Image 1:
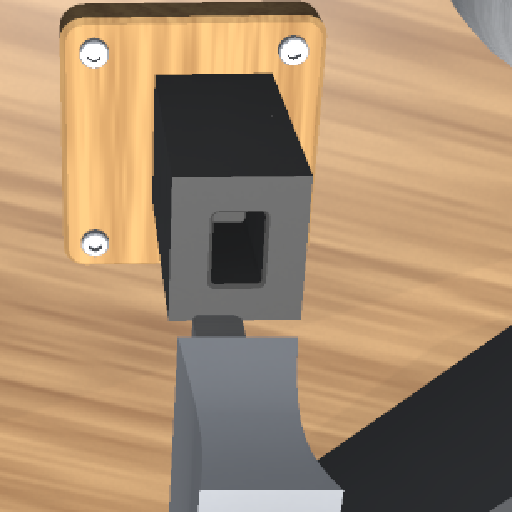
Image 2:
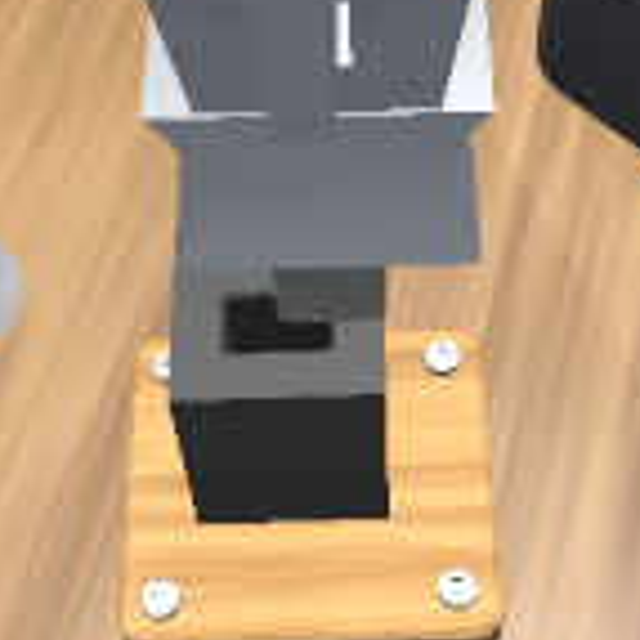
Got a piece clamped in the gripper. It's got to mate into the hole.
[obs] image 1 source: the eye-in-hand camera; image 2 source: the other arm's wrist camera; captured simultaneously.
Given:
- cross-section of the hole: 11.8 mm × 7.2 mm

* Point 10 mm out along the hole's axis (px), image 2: (271, 272)
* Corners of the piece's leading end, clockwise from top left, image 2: (288, 278), (376, 276), (377, 320), (288, 322)
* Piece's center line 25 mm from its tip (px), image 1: (240, 486)
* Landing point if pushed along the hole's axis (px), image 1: (203, 289)
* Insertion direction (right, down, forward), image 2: [0.02, 0.58, 0.82]

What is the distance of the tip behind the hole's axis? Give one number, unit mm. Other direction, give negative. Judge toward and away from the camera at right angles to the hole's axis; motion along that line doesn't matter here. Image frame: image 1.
5.3

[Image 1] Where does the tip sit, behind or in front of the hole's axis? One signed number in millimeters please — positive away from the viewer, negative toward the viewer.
5.3
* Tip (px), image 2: (332, 299)
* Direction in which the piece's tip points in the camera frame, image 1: [0.00, -0.41, 0.91]

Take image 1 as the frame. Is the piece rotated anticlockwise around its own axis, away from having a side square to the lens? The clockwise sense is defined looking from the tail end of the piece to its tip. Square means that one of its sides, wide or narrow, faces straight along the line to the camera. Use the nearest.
No
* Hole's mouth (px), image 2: (277, 321)
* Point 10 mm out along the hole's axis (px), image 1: (249, 293)
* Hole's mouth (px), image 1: (238, 250)
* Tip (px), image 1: (213, 343)
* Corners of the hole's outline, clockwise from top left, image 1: (214, 214), (266, 213), (261, 285), (211, 286)

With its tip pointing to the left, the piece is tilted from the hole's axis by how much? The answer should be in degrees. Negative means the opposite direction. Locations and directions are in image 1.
0.0
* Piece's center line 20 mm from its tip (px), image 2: (325, 187)

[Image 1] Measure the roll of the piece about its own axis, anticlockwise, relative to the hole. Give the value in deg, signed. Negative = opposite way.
-0.9

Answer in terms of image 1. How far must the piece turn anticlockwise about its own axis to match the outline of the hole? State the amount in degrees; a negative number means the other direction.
0.9
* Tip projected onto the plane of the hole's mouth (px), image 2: (336, 355)
